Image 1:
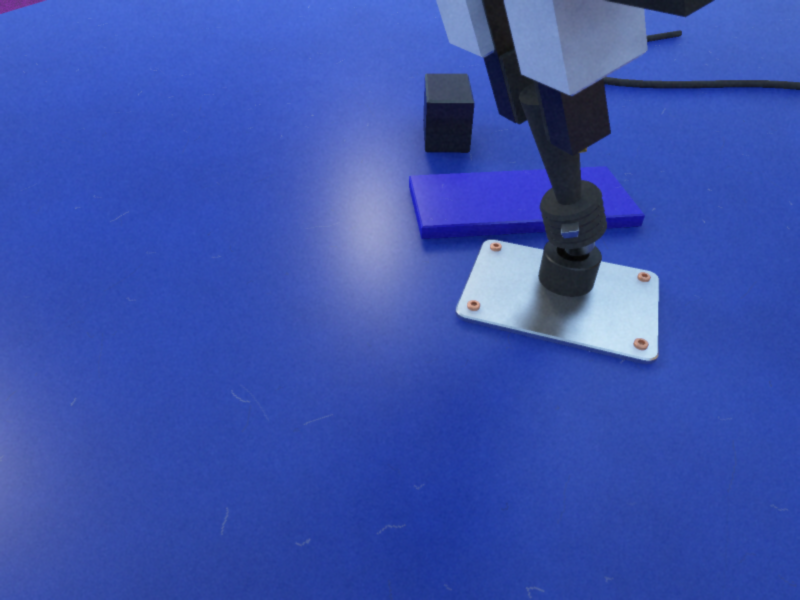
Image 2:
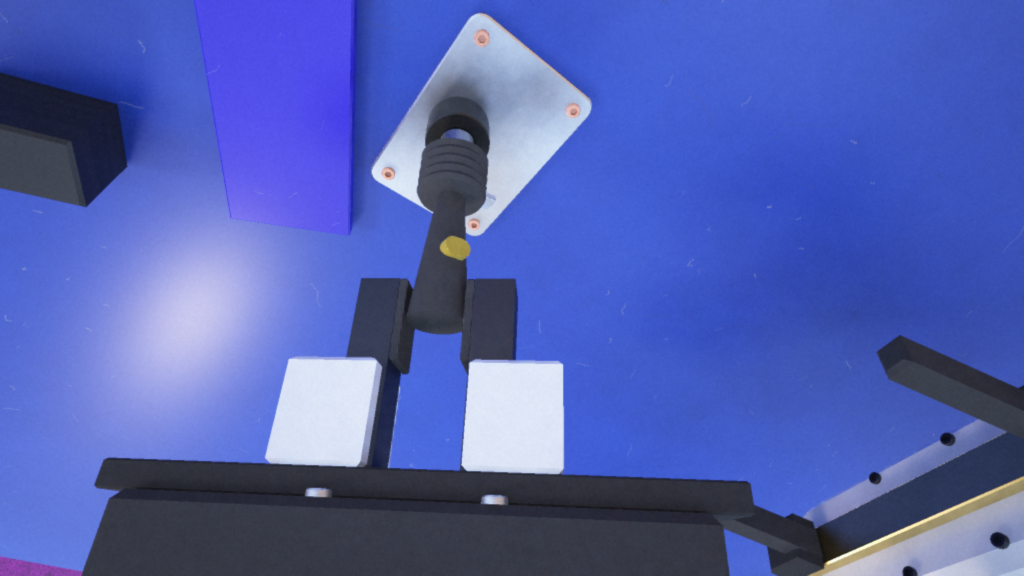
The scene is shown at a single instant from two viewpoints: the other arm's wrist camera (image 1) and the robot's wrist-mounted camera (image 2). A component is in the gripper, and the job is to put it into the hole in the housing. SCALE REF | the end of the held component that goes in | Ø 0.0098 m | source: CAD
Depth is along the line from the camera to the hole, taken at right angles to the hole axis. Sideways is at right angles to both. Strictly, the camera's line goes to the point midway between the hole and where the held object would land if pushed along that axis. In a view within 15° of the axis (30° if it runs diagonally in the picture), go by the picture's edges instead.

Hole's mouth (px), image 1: (572, 251)
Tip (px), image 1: (579, 246)
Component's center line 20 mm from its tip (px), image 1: (569, 199)
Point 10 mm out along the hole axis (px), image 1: (579, 226)
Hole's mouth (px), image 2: (457, 144)
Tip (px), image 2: (457, 140)
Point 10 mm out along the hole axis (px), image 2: (456, 161)
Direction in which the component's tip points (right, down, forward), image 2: [0.04, -0.89, 0.45]
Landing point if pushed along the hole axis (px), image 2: (457, 137)
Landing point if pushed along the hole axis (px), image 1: (578, 251)

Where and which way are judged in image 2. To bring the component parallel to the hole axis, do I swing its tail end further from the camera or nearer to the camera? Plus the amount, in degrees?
21° nearer

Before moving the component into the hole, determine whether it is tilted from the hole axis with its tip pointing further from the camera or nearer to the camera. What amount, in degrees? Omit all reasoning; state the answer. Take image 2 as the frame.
21° nearer
